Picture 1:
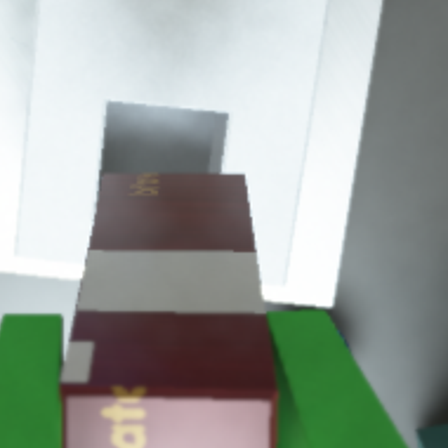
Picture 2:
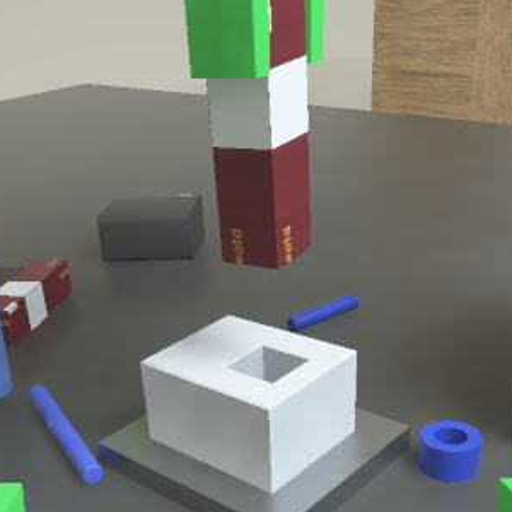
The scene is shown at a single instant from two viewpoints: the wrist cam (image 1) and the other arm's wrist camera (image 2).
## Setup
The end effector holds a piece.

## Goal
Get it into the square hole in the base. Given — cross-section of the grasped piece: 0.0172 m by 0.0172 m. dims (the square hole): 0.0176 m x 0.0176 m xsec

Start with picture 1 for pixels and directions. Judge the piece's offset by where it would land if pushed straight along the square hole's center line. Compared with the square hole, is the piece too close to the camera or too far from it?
Too far
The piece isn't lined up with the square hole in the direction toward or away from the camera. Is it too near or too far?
Too far
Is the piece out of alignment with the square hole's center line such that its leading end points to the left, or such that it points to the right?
right
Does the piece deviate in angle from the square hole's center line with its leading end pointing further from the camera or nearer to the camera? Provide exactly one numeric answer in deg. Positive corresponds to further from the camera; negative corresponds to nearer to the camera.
0
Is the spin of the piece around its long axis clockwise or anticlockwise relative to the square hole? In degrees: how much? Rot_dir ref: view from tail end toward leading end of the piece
anticlockwise, 7°
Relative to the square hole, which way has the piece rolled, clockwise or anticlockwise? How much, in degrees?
anticlockwise, 7°
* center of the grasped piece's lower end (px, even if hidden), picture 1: (173, 238)
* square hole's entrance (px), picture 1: (160, 166)
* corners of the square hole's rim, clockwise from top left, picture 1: (107, 101), (229, 113), (213, 229), (94, 216)
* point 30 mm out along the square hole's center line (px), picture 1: (165, 228)
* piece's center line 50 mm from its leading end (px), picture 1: (169, 408)
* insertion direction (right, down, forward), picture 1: [0.11, -0.29, 0.95]
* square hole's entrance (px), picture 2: (267, 362)
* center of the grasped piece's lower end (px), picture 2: (267, 255)
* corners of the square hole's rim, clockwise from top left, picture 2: (224, 366), (262, 344), (310, 358), (272, 382)
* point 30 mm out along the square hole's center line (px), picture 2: (263, 263)
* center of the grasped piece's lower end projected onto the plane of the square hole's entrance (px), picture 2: (270, 361)
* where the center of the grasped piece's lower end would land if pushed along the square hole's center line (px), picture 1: (167, 170)
